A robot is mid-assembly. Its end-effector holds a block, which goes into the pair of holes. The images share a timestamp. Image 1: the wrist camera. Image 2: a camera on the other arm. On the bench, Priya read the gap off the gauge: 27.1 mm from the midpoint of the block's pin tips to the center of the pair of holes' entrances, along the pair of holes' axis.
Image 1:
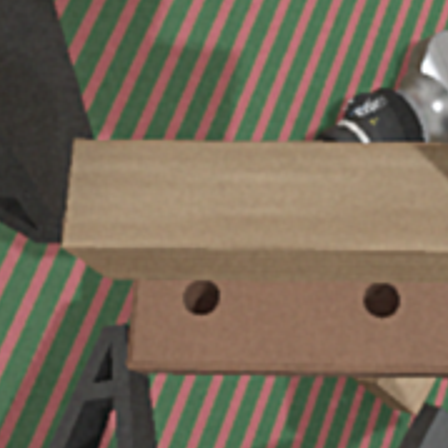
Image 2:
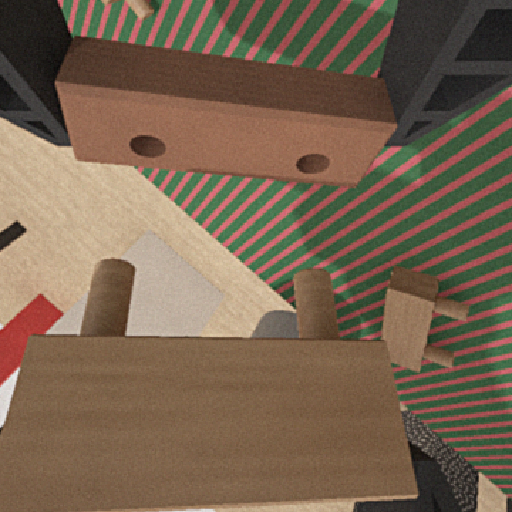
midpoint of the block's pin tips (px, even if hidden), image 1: (297, 257)
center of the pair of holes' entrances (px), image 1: (291, 298)
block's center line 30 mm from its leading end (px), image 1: (285, 207)
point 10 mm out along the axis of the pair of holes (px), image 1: (289, 289)
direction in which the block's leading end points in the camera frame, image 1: [0.00, 0.25, 0.97]
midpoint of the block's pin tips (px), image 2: (217, 269)
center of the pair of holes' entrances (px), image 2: (232, 155)
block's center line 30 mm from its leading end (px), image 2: (212, 454)
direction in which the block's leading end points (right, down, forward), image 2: [-0.03, -0.79, 0.61]
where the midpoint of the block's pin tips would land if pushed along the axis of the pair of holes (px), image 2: (222, 161)
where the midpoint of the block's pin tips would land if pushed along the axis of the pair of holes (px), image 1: (301, 286)
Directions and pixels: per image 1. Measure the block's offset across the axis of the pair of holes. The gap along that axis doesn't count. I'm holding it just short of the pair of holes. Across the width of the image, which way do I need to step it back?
To the left.
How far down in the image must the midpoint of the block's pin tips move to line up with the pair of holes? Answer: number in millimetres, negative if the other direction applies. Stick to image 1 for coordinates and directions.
2.7
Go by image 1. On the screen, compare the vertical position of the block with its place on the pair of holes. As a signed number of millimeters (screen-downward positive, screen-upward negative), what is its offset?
-2.7 mm
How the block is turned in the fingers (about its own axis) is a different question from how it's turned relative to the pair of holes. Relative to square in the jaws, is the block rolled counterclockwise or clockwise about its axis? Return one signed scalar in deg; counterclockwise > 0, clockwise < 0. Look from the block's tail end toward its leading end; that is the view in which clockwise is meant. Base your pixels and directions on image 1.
0
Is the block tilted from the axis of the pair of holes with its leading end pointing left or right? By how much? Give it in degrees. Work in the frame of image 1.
right, 1°
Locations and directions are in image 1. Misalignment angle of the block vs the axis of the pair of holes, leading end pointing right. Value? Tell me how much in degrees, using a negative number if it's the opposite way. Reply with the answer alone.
1
